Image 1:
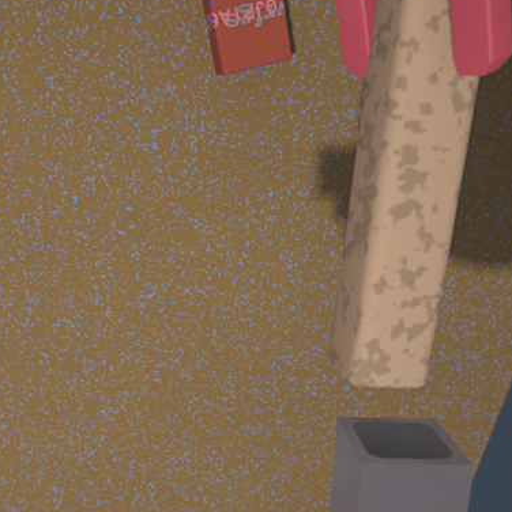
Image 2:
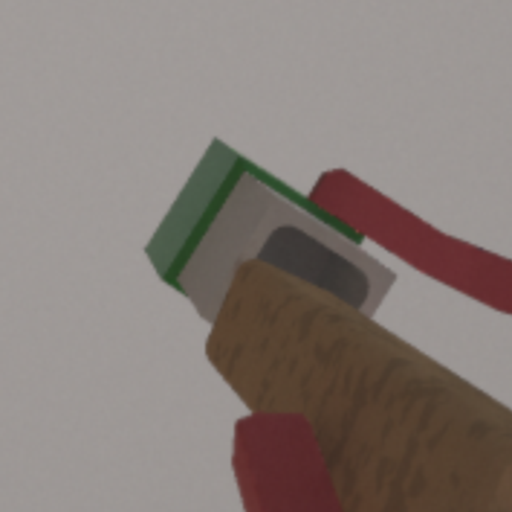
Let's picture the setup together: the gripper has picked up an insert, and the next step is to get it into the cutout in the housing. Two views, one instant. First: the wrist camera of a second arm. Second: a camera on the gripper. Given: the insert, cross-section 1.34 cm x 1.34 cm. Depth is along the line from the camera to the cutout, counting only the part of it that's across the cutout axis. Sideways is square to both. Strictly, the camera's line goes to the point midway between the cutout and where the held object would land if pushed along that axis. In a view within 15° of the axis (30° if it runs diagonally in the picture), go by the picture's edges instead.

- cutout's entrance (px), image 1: [400, 439]
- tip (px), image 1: [375, 374]
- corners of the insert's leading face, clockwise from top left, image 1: [329, 361], [393, 362], [425, 388], [354, 386]
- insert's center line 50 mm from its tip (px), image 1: [421, 67]
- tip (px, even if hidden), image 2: [273, 329]
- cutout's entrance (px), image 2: [299, 296]
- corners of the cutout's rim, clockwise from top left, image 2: [281, 216], [377, 279], [317, 376], [220, 313]
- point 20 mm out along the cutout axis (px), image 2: [336, 336]
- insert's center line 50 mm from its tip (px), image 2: [401, 441]
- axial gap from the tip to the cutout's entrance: 10 mm
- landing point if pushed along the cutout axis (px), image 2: [257, 309]
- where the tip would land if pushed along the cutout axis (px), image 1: [370, 430]
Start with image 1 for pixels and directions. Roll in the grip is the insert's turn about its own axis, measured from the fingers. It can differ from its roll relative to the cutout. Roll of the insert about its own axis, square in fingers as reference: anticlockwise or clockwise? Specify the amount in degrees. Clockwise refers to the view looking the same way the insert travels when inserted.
clockwise, 23 degrees
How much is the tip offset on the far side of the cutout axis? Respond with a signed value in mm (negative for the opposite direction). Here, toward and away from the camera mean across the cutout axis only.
2
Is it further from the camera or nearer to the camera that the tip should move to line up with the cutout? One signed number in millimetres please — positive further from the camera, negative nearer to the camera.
-2
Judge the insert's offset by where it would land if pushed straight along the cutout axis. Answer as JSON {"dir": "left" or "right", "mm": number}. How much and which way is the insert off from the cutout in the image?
{"dir": "left", "mm": 5}
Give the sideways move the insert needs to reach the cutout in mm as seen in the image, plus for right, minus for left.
+5 mm
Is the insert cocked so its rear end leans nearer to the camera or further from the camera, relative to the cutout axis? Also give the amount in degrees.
further, 1 degree
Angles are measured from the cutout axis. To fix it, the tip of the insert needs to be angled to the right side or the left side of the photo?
It needs to be angled to the right side.
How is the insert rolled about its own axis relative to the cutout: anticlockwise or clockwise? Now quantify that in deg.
anticlockwise, 8 degrees
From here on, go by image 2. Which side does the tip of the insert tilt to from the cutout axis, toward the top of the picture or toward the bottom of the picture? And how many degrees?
down, 3 degrees
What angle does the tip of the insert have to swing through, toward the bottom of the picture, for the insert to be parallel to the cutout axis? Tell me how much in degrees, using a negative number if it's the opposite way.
-3
